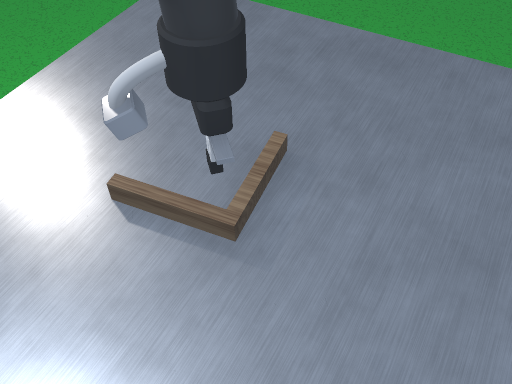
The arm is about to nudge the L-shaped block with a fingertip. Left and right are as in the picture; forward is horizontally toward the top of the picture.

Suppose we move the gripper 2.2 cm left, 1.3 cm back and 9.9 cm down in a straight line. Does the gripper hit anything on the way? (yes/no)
yes
